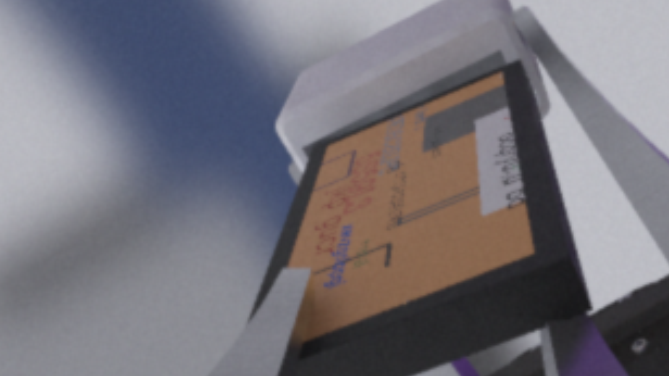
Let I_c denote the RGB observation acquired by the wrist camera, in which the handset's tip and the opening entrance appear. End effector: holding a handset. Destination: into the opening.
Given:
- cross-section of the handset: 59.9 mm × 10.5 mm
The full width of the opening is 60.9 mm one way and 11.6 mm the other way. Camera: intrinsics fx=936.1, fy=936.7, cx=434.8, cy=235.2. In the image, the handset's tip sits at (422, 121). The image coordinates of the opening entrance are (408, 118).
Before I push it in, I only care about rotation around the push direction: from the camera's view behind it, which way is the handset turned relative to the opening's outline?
Clockwise

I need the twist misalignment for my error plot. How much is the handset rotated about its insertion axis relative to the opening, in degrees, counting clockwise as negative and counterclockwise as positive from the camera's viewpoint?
-3°

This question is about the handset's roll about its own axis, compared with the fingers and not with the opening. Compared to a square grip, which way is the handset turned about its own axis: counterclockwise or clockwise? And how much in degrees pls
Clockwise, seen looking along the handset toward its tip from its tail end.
24° counterclockwise

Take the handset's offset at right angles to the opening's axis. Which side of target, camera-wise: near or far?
Near.

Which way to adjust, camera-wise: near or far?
Far.
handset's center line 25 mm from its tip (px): (419, 155)
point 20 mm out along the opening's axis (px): (405, 143)
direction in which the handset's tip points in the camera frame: [0.01, -0.44, 0.90]
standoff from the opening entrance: 7.3 mm
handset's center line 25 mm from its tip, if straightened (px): (419, 155)
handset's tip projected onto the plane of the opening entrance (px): (423, 112)
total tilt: 0°
